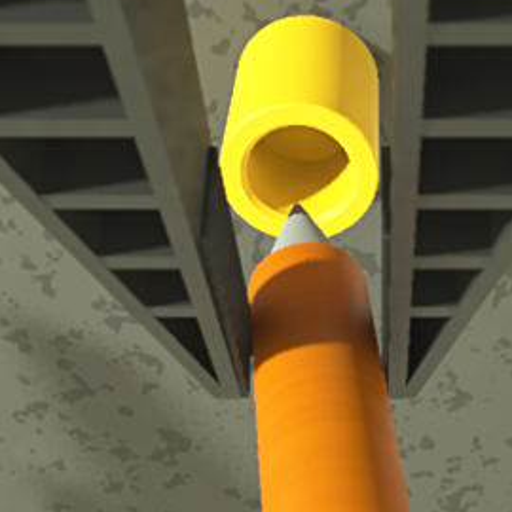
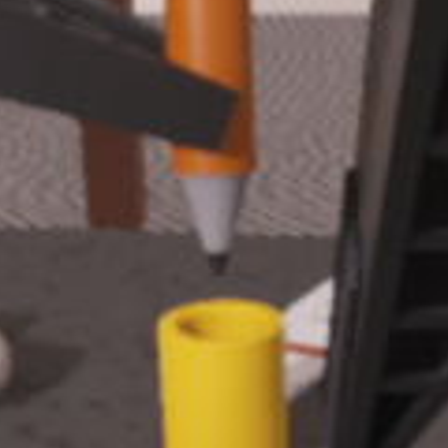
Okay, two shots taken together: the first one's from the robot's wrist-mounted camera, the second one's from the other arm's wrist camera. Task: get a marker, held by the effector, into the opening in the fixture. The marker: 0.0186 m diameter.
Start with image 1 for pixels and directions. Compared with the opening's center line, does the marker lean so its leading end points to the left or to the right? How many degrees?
Left, 7°

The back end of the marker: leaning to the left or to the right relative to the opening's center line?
Right

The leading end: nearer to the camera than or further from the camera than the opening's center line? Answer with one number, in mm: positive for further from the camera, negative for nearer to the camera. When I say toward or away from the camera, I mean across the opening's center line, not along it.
-0.2
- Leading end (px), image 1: [297, 208]
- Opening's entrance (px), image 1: [299, 175]
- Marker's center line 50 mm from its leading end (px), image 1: [322, 404]
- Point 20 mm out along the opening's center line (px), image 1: [293, 239]
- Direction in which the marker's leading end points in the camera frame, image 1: [-0.12, -0.65, 0.75]
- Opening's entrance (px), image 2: [221, 321]
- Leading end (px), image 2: [218, 275]
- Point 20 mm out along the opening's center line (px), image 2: [217, 236]
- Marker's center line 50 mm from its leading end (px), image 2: [209, 44]
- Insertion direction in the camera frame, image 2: [0.04, 0.90, 0.43]
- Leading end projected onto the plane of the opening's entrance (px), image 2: [220, 321]
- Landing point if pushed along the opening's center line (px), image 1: [300, 175]
